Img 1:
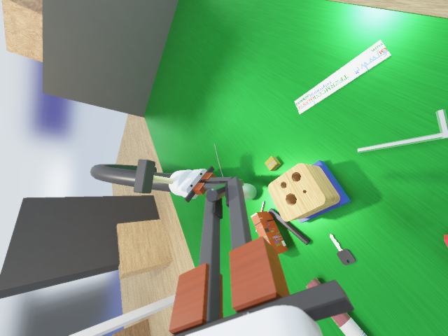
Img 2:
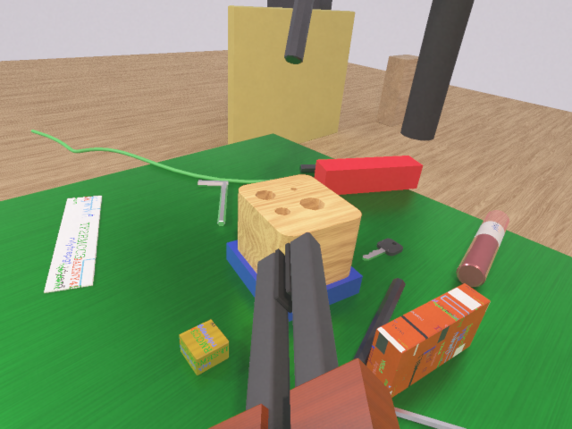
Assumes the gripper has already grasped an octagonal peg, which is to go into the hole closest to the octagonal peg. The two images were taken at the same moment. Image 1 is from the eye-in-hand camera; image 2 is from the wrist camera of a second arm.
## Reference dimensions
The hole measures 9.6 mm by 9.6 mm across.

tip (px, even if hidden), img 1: (240, 182)
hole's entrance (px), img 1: (283, 185)
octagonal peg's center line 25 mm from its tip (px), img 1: (234, 185)
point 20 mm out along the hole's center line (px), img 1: (275, 184)
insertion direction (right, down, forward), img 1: [0.77, 0.08, 0.64]
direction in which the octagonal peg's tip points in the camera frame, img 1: [0.32, -0.03, 0.95]
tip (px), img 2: (293, 60)
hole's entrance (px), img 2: (282, 210)
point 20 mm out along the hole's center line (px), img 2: (285, 182)
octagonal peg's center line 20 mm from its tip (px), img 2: (300, 23)
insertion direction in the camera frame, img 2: [-0.08, 0.86, 0.50]
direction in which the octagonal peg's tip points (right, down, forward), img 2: [-0.18, 0.98, -0.03]
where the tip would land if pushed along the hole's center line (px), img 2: (281, 209)
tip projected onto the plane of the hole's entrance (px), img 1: (284, 184)
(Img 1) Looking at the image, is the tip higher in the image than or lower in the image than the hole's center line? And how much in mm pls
higher, 1 mm
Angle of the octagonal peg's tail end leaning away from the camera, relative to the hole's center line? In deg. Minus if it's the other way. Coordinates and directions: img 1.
-31.5
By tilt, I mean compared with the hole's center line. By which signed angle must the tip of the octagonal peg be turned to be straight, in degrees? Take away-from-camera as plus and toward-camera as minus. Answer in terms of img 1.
-31.5°
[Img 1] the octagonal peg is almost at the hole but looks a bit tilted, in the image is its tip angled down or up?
its tip is angled up.
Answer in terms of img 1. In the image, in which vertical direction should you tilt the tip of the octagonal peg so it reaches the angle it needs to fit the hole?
Down
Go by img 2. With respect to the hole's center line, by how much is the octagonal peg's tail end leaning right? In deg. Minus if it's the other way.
5.7
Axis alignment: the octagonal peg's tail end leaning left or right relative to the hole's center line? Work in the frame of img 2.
right
